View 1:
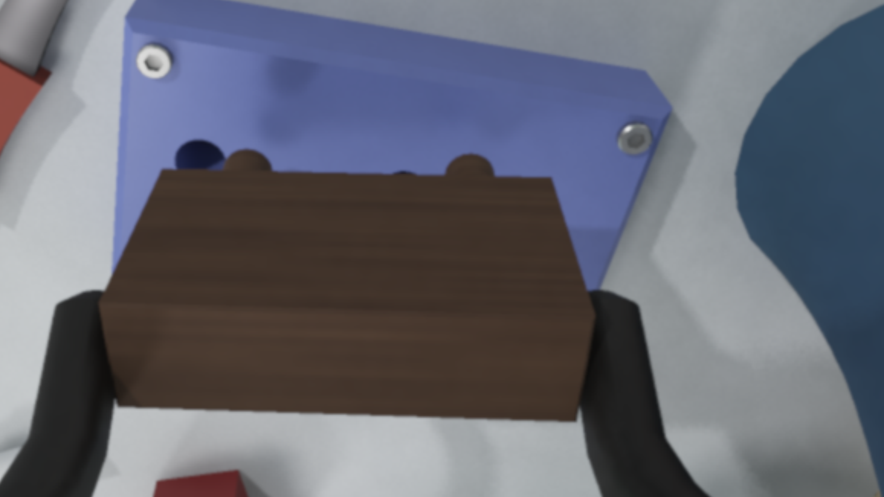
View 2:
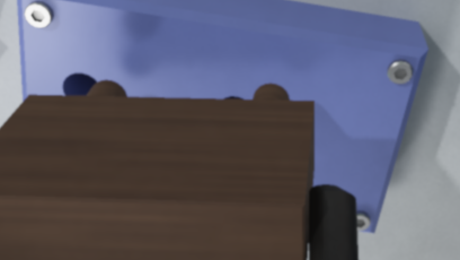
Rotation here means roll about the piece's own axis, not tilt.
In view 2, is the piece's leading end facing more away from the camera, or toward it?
away
